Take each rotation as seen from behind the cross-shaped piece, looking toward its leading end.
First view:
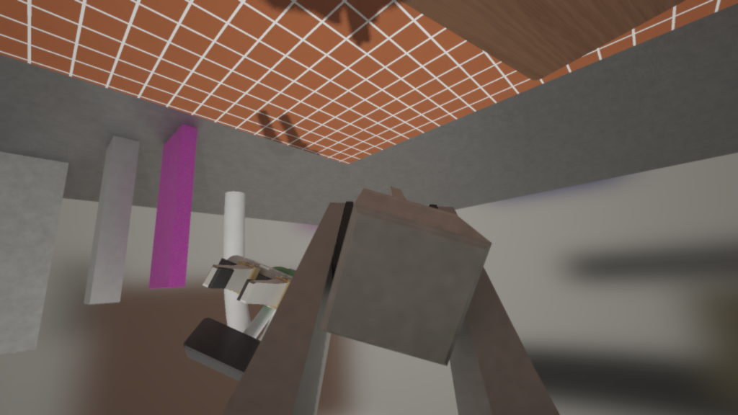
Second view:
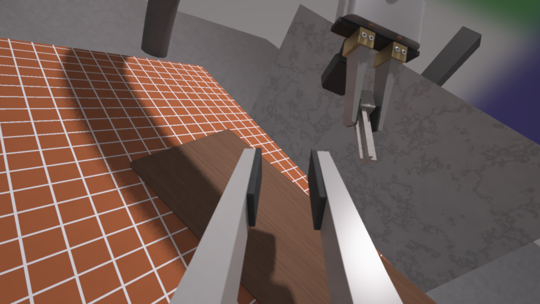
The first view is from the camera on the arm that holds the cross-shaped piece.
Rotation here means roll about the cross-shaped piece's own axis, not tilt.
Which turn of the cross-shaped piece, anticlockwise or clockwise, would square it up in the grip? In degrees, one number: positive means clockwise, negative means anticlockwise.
-14
